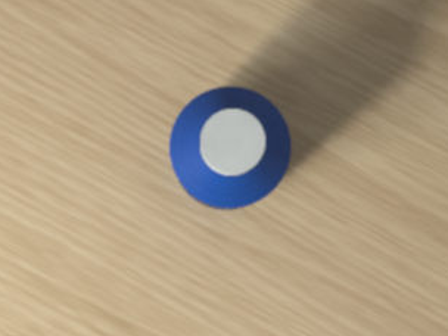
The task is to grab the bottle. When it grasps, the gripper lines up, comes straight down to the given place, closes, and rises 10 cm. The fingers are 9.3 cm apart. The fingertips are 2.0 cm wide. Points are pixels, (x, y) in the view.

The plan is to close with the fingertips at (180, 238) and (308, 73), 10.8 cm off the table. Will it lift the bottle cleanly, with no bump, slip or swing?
Yes
